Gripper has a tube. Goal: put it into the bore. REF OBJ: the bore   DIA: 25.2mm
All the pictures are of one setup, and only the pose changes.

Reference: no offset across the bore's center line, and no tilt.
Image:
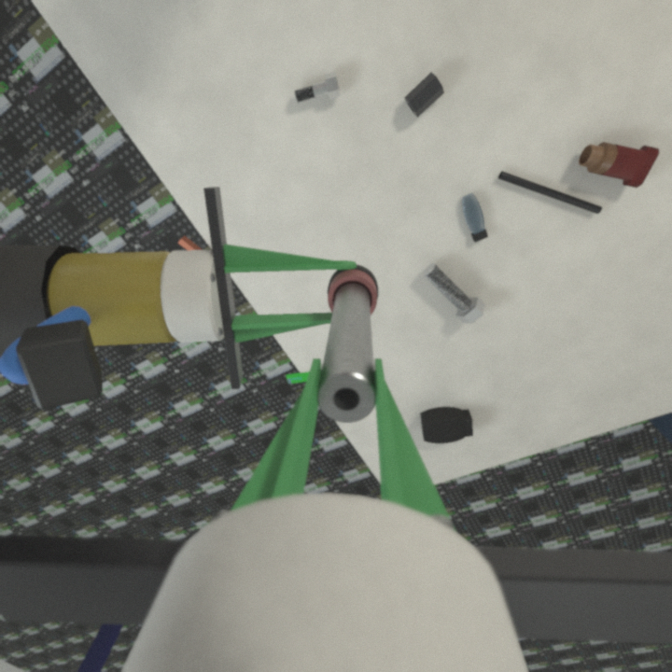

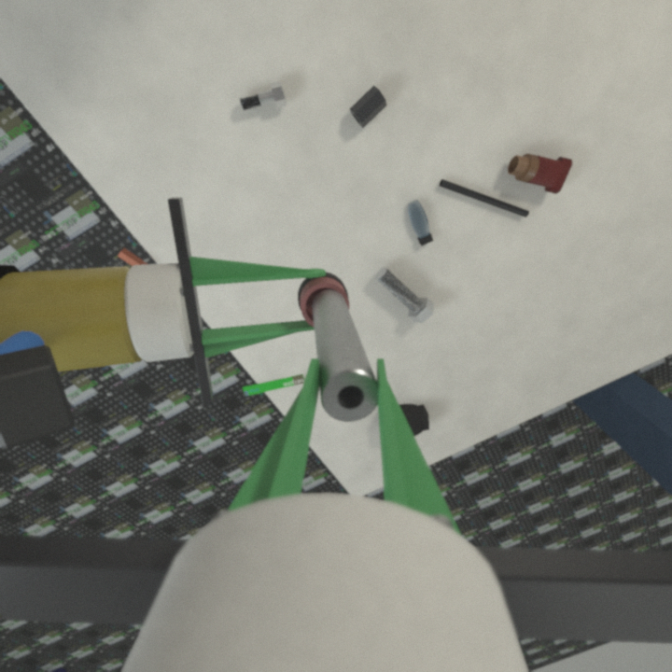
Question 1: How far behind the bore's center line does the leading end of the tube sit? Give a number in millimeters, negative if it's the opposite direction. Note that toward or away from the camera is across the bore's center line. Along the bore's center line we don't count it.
-0.8
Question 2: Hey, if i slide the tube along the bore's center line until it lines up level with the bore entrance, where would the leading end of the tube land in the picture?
(328, 304)
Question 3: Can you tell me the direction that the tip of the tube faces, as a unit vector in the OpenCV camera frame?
[-0.11, -0.36, 0.93]
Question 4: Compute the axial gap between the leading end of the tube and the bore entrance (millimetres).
2.8 mm

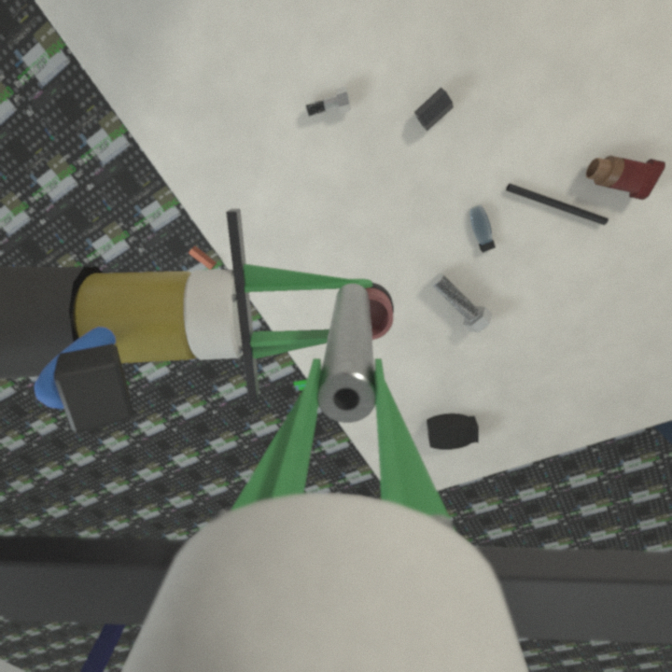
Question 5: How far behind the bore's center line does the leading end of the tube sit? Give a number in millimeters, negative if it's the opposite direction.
-12.6
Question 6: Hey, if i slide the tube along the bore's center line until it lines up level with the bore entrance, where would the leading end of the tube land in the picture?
(352, 299)
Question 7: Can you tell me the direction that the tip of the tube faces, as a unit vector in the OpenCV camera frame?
[0.04, -0.40, 0.92]
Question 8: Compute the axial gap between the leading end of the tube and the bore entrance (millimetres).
0.8 mm

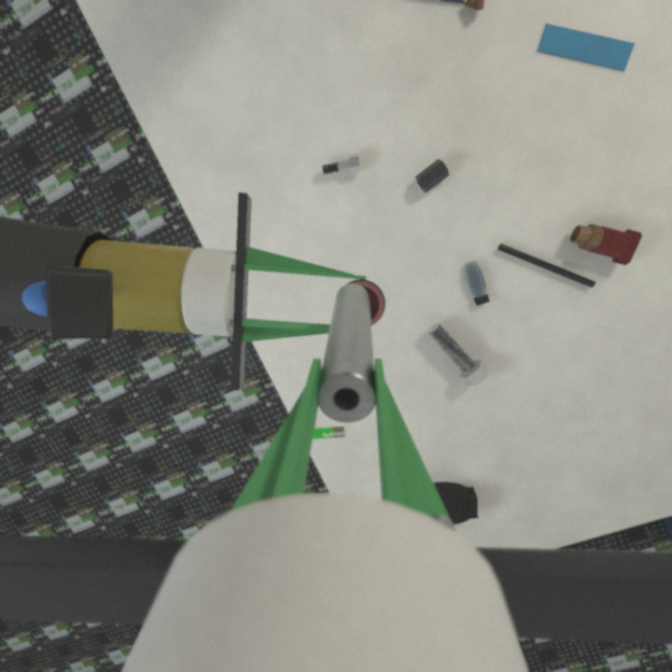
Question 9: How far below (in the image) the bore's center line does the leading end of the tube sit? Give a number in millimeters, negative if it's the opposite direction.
-3.9
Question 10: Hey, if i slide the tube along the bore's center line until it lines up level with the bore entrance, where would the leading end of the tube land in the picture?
(353, 299)
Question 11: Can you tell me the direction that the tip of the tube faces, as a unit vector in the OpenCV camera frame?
[0.04, -0.40, 0.92]
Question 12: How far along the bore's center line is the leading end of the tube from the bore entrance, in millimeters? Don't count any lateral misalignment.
Hard to tell when looking along the axis: probably 1 to 27 mm. A look from the side would help.

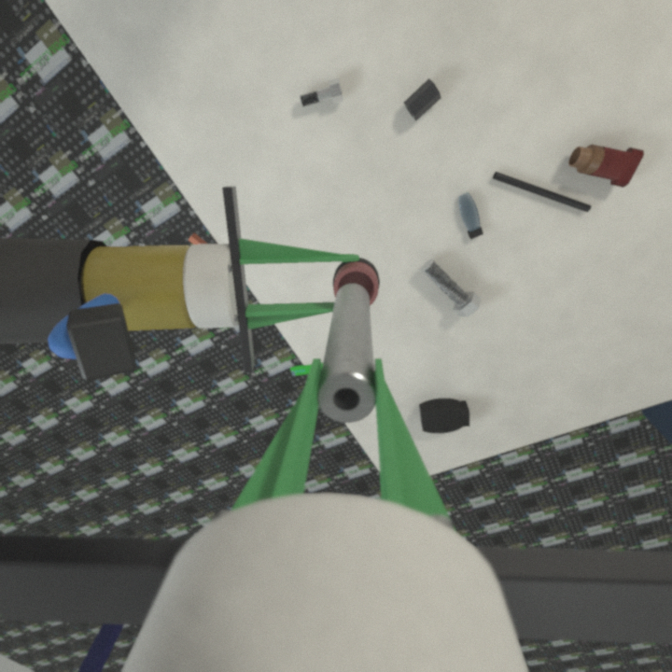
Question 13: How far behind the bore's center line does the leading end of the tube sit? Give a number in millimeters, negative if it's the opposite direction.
-0.4
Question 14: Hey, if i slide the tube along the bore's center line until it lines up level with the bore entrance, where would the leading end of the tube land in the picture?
(353, 288)
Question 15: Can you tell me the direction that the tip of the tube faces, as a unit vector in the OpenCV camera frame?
[0.04, -0.40, 0.92]
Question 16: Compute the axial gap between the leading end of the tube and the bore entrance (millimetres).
24.6 mm

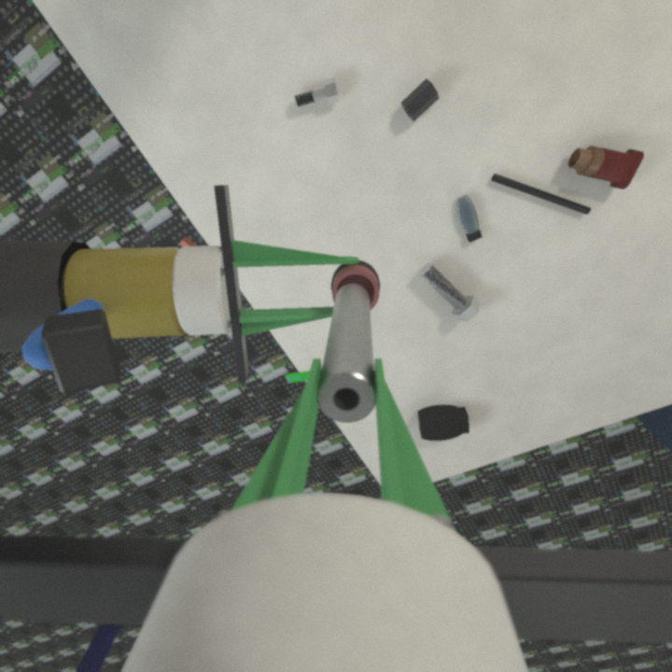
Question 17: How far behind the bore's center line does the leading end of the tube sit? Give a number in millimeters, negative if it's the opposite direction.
1.0
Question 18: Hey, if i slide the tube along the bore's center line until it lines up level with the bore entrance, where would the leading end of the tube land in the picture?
(352, 294)
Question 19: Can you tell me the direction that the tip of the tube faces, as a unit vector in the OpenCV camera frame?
[0.04, -0.40, 0.92]
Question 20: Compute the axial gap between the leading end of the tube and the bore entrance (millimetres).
11.4 mm
